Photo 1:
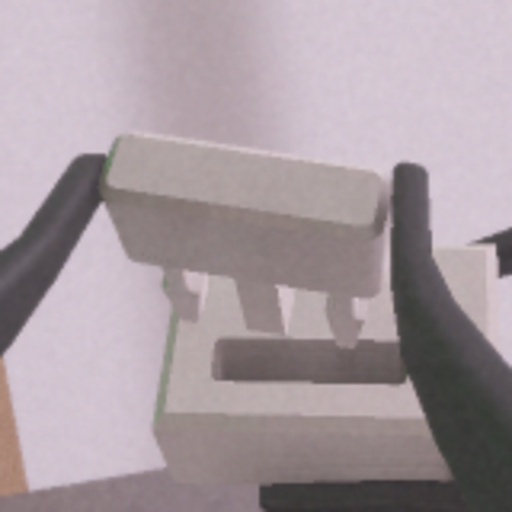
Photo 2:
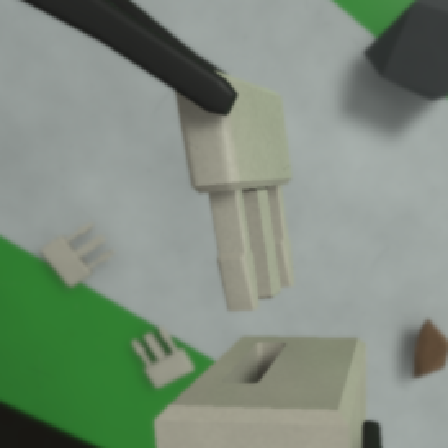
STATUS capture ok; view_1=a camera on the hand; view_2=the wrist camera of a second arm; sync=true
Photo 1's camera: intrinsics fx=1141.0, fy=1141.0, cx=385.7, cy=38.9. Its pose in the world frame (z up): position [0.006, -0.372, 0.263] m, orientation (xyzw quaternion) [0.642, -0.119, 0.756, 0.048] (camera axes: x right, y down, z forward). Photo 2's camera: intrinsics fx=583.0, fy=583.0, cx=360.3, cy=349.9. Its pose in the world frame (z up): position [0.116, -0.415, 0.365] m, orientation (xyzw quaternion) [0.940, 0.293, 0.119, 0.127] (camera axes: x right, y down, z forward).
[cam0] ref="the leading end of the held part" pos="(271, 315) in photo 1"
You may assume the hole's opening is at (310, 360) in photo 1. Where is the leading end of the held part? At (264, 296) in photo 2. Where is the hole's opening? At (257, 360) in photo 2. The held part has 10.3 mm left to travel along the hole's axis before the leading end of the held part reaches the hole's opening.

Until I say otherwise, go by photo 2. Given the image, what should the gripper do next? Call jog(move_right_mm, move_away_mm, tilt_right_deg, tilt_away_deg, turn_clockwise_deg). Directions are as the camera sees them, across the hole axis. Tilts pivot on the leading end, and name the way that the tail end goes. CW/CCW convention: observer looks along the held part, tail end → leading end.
jog(-1.6, -3.7, 6, 0, -8)

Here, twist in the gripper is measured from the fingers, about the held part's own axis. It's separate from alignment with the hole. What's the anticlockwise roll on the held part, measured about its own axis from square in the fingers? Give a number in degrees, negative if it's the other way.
-7.8
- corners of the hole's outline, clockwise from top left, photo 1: (215, 336), (408, 340), (408, 385), (209, 381)
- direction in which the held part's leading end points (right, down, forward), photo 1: [-0.01, 0.57, 0.82]
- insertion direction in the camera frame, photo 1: [0.01, 0.65, 0.76]
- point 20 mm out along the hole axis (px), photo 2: (252, 241)
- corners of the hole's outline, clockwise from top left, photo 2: (257, 342), (287, 342), (257, 383), (219, 382)
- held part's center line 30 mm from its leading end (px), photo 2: (236, 109)
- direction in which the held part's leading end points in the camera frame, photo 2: [0.10, 0.95, 0.28]
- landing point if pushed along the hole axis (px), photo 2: (266, 354)
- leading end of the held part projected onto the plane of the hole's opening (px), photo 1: (278, 354)

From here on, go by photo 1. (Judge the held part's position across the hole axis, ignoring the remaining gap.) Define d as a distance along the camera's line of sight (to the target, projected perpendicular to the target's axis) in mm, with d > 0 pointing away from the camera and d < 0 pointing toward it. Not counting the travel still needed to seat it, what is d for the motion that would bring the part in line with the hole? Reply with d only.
-1.6

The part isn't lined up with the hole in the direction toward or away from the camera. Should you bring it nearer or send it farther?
Nearer
